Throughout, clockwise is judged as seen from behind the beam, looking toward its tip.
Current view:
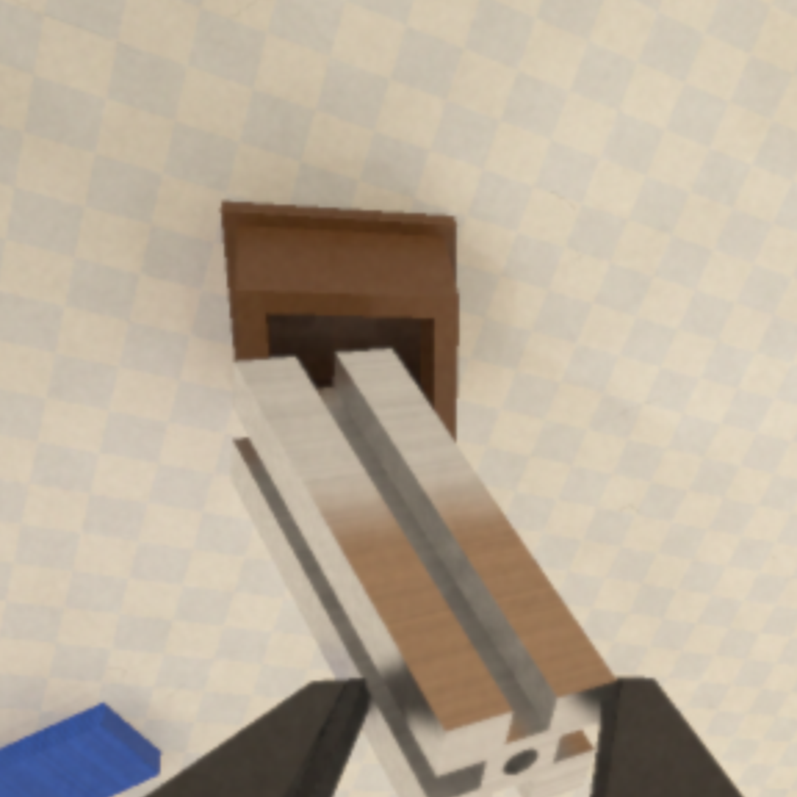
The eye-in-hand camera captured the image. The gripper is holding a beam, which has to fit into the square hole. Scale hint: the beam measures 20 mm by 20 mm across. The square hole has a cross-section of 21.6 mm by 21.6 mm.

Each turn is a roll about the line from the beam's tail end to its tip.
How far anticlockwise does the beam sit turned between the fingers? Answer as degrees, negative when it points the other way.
-17
